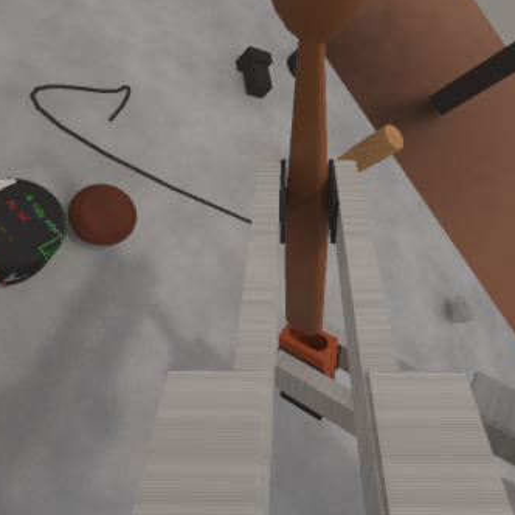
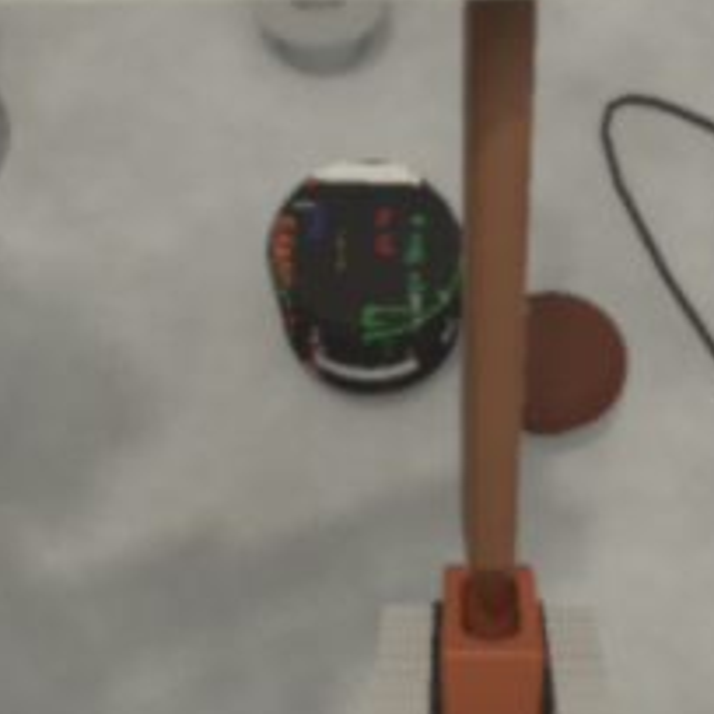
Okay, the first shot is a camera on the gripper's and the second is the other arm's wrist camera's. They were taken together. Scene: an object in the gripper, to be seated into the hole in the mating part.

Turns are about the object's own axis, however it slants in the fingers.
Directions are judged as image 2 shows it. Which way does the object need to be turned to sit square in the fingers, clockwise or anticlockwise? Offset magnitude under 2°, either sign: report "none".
anticlockwise
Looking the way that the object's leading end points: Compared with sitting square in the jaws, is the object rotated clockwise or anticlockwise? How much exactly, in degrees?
clockwise, 28.4°
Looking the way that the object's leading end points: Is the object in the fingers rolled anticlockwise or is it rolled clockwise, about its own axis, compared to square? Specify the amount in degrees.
clockwise, 28.4°
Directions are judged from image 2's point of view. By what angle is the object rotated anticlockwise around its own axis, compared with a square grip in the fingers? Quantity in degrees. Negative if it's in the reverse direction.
-28.4
